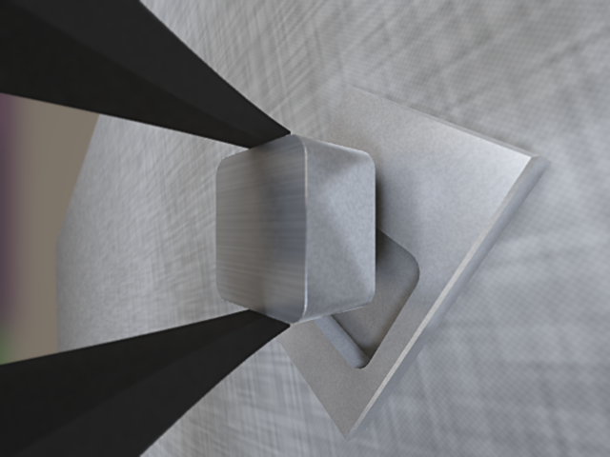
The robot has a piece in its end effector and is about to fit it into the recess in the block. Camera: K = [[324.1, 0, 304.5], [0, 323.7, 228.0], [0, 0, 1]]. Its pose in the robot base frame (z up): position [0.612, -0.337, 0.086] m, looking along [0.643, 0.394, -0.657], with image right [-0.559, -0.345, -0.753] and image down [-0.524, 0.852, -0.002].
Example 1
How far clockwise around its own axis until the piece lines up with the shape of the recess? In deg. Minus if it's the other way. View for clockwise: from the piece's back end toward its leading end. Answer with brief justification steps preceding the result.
Across its leading end, its midline runs from [318, 297] to [318, 160]
Matched to the recess, that would run from [295, 283] to [346, 165]
So it's rolled about 32° counterclockwise
=> 32

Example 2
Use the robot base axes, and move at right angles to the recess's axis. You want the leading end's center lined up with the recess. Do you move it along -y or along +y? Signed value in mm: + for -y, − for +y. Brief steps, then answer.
Move down in the image ≈ 16.0 mm, along [-0.62, 0.79, 0.00]
Move farther from the camera ≈ 1.3 mm, along [0.79, 0.62, 0.00]
y: 16.0 × 0.79 + 1.3 × 0.62 = 13.4 mm
=> -13.4

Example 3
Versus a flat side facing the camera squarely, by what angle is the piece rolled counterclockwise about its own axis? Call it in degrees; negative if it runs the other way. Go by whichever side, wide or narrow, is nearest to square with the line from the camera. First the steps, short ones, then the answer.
Across its leading end, its midline runs from [318, 297] to [318, 160]
Square to the camera, that would run from [318, 297] to [318, 160]
So it's rolled about 0°
=> 0

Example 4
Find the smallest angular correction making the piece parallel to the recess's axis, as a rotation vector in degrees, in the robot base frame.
[0, 0, 0]

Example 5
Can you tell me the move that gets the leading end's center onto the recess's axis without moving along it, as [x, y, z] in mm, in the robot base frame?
[-8.9, 13.4, 0.0]

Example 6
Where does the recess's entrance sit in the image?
[343, 279]

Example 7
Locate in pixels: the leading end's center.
[318, 229]

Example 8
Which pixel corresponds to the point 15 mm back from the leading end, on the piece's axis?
[278, 229]

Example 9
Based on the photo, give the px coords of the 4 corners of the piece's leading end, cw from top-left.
[278, 169], [375, 147], [375, 311], [277, 288]

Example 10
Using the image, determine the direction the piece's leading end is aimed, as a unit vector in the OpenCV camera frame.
[0.75, 0.00, 0.66]

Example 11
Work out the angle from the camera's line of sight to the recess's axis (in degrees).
43

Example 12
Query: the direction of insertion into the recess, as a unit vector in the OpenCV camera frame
[0.75, 0.00, 0.66]

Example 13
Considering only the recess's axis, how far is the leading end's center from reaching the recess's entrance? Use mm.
10.1 mm

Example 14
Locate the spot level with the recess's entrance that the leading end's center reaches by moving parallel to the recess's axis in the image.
[341, 229]

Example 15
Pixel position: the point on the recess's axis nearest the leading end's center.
[320, 283]

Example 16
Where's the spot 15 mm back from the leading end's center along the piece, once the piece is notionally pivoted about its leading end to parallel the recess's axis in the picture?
[278, 229]
